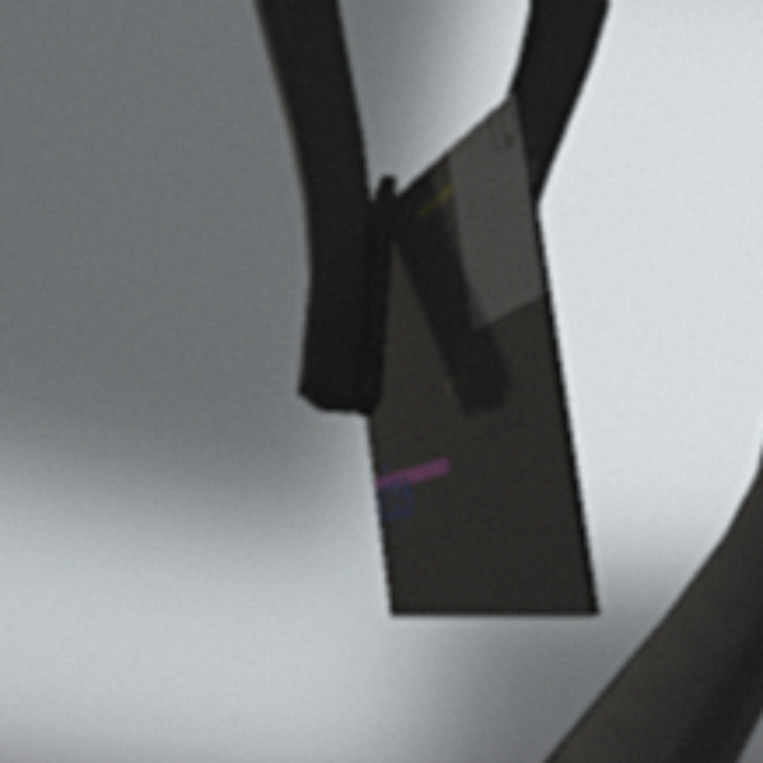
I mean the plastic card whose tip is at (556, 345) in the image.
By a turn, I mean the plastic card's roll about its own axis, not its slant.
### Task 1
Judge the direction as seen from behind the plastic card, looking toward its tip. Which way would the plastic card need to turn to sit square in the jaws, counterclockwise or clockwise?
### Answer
counterclockwise
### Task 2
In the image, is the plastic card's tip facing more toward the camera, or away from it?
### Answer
toward
